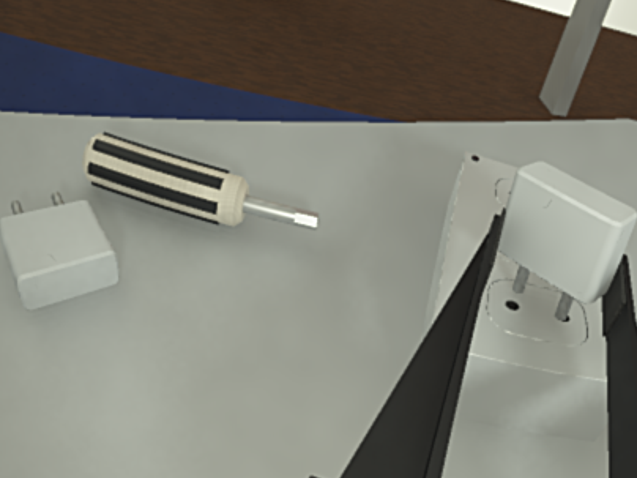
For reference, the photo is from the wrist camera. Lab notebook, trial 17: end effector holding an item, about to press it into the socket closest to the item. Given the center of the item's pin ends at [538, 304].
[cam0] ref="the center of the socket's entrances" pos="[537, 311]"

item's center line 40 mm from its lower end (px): [570, 211]
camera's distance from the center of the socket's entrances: 20.8 cm
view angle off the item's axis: 54 degrees
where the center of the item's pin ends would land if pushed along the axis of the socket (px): [537, 306]
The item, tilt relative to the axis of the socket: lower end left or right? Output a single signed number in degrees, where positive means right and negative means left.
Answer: 4
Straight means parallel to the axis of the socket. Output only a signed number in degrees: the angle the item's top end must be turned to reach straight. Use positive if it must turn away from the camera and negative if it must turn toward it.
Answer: -2
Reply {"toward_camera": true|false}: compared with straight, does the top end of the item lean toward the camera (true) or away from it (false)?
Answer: {"toward_camera": false}
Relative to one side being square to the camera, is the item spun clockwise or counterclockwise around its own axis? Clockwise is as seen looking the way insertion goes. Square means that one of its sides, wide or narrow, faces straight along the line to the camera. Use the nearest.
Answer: clockwise
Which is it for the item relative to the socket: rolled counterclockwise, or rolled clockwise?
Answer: clockwise
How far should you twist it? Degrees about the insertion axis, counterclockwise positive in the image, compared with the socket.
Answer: +37
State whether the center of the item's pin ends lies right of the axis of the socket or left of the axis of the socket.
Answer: left
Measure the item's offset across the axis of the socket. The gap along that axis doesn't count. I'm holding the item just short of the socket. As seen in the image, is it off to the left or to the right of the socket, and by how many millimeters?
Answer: To the left, 0.9 mm
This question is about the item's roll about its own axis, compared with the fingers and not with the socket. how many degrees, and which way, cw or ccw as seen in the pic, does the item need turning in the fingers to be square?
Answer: 32° ccw
